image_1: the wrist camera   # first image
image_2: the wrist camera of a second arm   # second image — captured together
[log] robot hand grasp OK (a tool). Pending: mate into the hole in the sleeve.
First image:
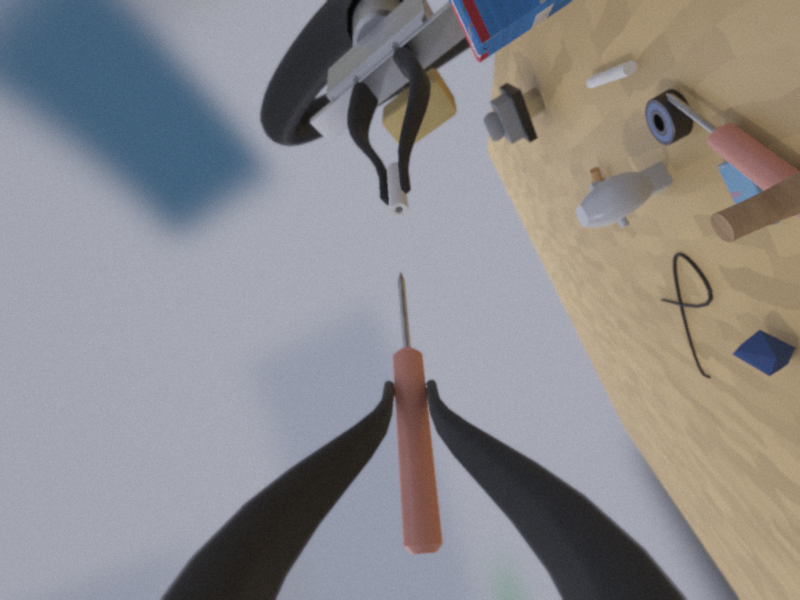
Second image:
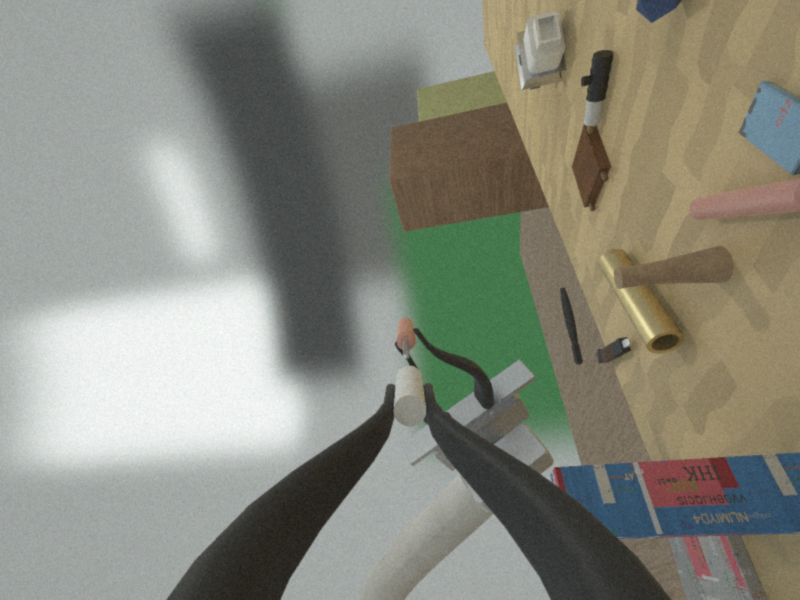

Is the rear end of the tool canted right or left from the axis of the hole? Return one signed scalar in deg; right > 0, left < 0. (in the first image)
0
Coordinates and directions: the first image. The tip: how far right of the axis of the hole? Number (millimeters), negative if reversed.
-2
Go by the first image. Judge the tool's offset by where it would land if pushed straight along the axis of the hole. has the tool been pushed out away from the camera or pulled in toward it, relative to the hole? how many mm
pulled in toward the camera, 1 mm
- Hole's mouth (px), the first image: (399, 210)
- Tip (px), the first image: (400, 271)
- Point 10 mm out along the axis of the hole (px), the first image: (400, 224)
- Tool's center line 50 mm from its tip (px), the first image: (409, 380)
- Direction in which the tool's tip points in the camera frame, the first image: [-0.06, -0.82, 0.56]
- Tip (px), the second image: (406, 357)
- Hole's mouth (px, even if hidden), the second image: (409, 377)
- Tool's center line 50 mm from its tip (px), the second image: (406, 337)
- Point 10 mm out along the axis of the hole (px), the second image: (409, 370)
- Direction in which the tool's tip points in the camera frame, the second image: [-0.01, 0.09, -1.00]
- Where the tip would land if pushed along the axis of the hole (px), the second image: (406, 383)
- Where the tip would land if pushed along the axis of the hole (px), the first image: (395, 208)
